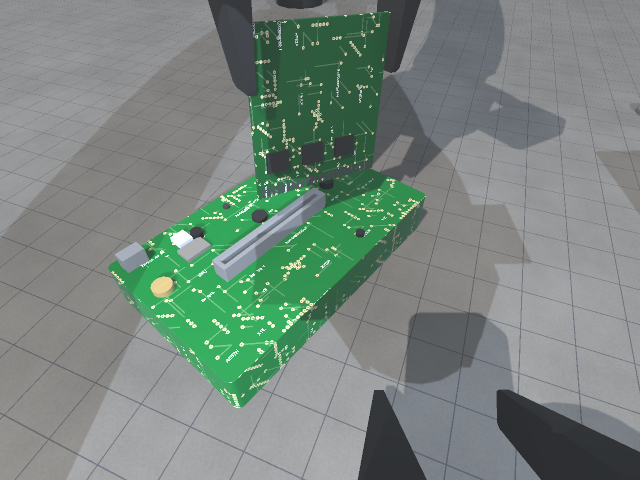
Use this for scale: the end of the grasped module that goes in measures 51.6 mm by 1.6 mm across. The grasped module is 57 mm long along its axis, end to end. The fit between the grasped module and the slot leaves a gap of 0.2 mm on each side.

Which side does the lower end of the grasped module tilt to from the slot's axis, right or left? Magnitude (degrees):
Left, 1°
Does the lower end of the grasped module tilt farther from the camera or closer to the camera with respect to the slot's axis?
Closer
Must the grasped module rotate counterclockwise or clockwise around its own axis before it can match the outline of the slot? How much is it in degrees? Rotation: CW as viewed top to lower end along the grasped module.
Counterclockwise, 19°
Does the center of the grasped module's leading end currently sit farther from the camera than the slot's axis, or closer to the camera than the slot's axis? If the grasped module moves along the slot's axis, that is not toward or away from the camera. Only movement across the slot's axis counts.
Farther
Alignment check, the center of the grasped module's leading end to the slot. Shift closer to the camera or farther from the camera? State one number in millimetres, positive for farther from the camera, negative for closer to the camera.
-8.6
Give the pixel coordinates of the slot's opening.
[273, 224]
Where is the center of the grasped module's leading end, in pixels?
[318, 182]
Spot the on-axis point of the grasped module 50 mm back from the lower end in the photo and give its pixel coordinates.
[321, 42]
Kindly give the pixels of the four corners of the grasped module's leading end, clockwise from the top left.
[259, 197], [368, 166], [370, 168], [260, 199]
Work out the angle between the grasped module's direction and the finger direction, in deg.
0°
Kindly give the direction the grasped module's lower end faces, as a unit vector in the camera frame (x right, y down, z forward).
[-0.02, 0.78, 0.62]
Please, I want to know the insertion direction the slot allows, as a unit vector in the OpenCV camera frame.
[-0.01, 0.70, 0.71]
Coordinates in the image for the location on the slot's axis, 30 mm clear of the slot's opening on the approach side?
[266, 160]
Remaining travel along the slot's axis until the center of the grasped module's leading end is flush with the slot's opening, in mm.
13.5 mm
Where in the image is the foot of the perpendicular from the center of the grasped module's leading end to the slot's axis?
[271, 197]
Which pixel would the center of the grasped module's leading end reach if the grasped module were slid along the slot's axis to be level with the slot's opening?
[318, 208]
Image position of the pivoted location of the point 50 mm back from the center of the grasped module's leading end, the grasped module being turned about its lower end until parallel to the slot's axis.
[319, 48]
